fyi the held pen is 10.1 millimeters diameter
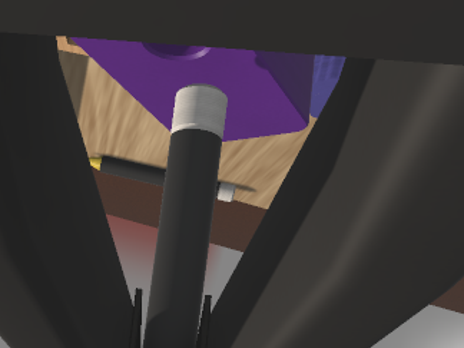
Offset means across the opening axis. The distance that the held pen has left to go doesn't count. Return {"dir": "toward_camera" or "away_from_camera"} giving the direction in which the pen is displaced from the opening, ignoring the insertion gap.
{"dir": "away_from_camera"}

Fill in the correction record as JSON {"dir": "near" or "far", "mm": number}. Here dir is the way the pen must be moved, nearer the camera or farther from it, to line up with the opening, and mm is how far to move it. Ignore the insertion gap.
{"dir": "near", "mm": 6}

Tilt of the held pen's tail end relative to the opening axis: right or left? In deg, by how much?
Left, 1°

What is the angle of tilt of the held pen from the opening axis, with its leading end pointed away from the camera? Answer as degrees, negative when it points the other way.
-1
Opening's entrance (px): (176, 42)
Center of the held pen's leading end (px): (202, 93)
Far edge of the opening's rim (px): (175, 58)
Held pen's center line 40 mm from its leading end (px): (176, 293)
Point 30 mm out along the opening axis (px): (159, 194)
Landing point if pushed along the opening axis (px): (205, 60)
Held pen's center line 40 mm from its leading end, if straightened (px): (181, 293)
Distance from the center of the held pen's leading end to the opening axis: 8 mm
